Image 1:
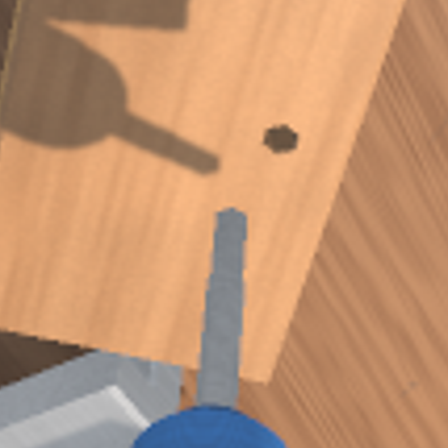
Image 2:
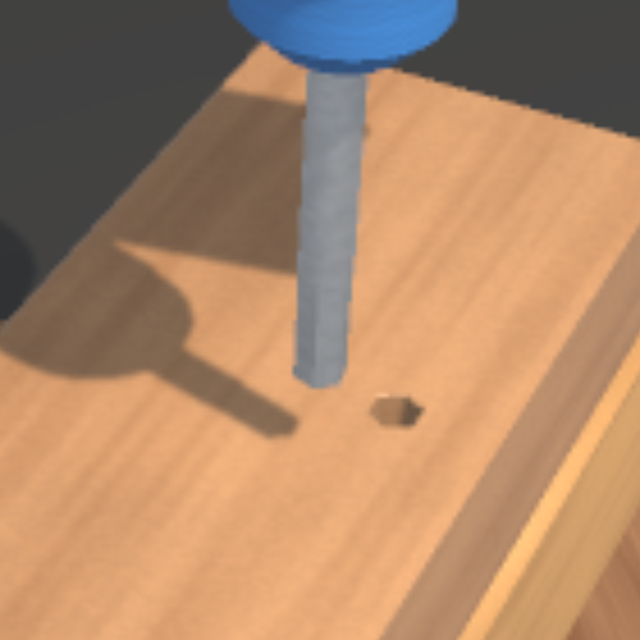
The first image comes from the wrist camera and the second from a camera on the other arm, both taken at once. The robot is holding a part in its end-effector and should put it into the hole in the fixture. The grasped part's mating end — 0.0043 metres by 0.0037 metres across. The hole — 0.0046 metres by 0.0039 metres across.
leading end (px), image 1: [231, 219]
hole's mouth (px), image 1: [280, 140]
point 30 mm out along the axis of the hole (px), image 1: [271, 338]
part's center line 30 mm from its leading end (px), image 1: [213, 438]
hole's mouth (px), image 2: [395, 409]
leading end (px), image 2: [319, 375]
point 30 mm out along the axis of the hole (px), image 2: [422, 91]
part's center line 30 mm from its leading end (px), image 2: [339, 38]
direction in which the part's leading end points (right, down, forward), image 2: [-0.08, 0.74, 0.67]
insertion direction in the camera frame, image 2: [-0.08, 0.74, 0.67]
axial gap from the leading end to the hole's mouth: 7.1 mm
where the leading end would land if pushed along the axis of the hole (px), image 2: [315, 445]
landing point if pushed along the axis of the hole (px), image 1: [235, 177]
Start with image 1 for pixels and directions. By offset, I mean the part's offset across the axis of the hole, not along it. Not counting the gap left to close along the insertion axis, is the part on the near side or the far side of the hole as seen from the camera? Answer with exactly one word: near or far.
far
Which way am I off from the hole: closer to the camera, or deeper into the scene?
Deeper into the scene.
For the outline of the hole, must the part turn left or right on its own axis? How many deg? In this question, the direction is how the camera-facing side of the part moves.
Can't tell exactly from this view: somewhere between 5° right and 37° right. I'd look again from closer, or from another side.
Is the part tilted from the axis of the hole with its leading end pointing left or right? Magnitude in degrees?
0°
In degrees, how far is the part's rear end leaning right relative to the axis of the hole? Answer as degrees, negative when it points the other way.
0
